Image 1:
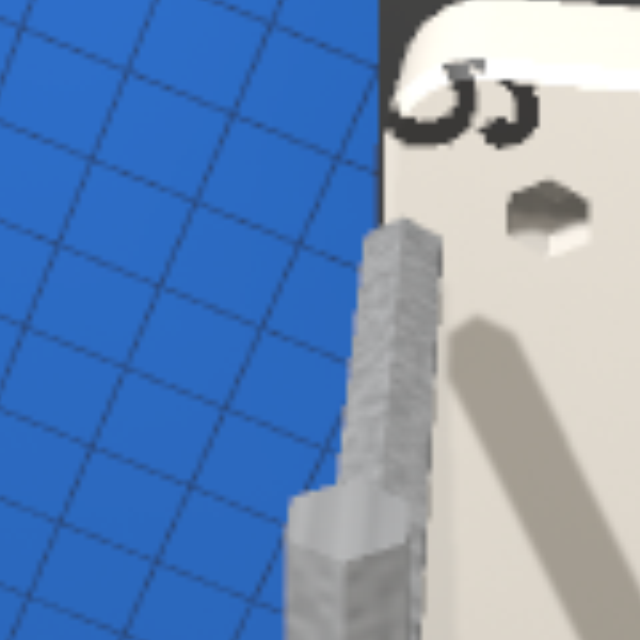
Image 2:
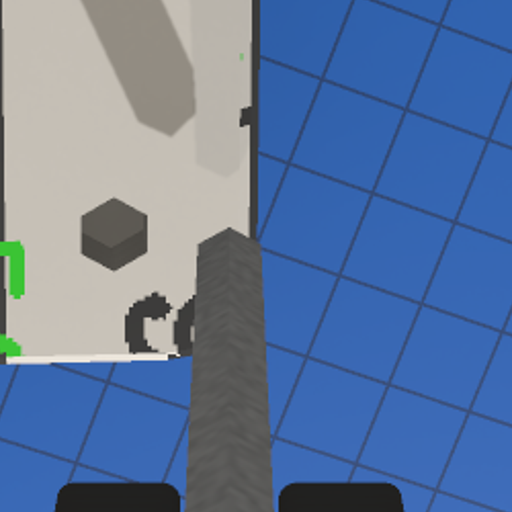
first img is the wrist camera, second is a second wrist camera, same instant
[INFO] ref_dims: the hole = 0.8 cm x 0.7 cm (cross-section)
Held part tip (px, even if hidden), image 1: (403, 253)
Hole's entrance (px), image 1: (548, 218)
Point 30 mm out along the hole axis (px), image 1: (511, 441)
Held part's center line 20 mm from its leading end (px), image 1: (392, 387)
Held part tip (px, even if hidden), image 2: (229, 259)
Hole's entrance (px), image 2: (114, 234)
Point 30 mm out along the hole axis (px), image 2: (126, 328)
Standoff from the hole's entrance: 7.9 mm
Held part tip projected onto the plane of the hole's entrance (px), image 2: (221, 237)
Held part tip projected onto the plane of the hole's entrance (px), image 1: (416, 201)
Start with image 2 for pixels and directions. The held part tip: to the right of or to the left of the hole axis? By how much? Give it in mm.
10.8 mm right
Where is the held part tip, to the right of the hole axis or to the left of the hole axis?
Right
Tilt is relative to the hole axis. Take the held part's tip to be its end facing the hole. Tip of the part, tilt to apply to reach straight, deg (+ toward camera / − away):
-3.0°
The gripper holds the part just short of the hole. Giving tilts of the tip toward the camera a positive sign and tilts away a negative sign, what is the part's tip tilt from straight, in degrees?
+3.0°
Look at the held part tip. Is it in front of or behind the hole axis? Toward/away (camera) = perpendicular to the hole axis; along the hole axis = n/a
Behind
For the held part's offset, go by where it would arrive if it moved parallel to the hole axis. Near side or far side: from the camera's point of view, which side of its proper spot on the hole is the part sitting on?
Far side
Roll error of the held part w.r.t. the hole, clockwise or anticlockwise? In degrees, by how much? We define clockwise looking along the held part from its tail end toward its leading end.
0.8 degrees anticlockwise
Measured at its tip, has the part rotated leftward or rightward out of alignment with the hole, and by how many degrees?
Rightward, 6.6°
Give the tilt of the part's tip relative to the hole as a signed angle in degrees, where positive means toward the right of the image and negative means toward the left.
+6.6°
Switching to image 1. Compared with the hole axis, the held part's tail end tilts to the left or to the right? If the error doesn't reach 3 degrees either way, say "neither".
Right
